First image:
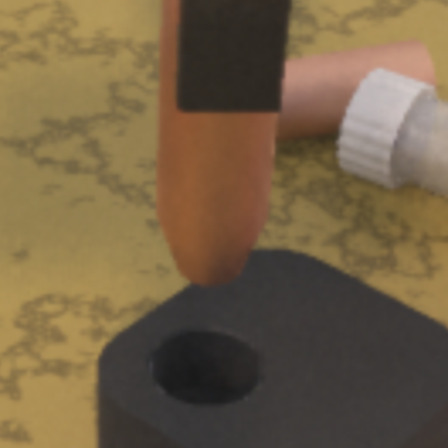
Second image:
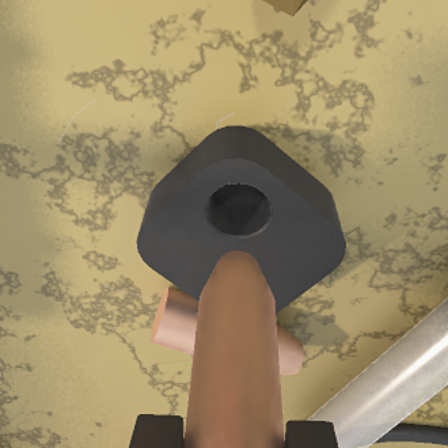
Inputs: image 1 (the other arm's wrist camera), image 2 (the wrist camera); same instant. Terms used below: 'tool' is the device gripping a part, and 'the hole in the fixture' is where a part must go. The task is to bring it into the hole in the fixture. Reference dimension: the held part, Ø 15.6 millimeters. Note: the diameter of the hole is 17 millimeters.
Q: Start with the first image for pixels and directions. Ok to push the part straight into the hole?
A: Yes. It's lined up and straight, so push it straight in.
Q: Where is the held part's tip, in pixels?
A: (208, 265)
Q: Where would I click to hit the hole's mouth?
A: (206, 364)
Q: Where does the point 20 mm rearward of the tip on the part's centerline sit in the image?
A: (216, 143)
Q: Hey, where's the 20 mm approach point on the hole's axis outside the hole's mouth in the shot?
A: (212, 256)
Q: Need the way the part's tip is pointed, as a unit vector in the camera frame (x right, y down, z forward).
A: [-0.02, 0.74, 0.67]
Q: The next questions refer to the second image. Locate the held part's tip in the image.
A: (237, 266)
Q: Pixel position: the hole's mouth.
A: (238, 211)
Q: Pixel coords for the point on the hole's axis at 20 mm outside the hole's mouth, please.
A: (237, 274)
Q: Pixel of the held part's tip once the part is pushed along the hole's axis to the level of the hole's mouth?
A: (238, 210)
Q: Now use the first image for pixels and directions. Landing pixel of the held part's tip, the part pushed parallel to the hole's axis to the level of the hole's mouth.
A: (203, 364)
